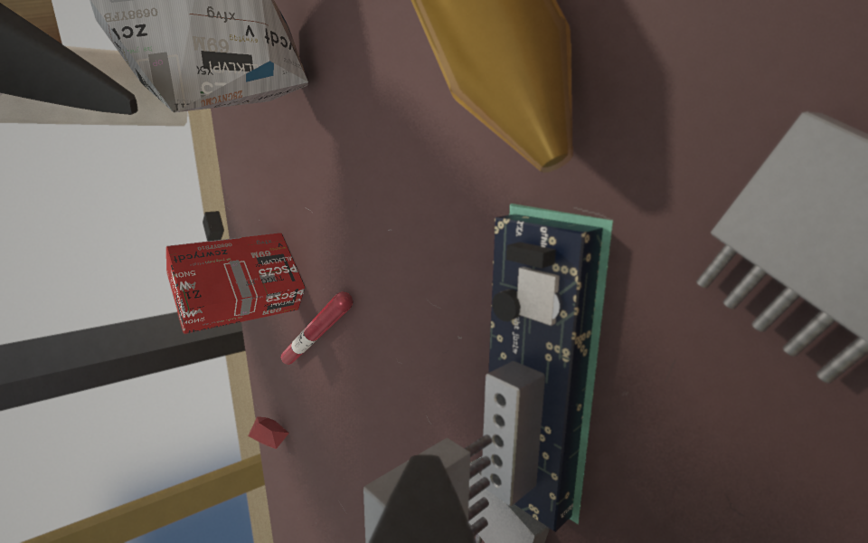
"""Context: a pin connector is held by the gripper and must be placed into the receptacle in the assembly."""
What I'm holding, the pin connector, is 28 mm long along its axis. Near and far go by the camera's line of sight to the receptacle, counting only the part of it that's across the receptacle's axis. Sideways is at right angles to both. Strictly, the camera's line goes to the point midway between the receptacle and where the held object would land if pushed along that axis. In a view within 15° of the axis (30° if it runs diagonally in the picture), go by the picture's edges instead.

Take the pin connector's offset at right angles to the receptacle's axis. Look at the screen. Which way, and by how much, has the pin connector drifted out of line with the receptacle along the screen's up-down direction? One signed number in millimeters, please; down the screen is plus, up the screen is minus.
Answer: +5.2 mm
